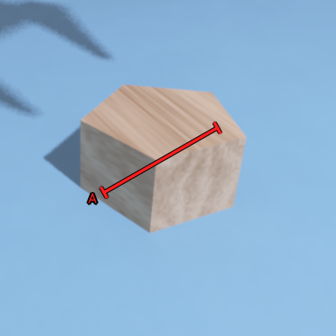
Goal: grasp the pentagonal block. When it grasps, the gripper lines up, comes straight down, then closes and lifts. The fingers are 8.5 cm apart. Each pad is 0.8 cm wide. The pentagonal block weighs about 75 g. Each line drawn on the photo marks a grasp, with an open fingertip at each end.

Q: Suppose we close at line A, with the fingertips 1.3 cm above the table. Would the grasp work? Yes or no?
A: Yes
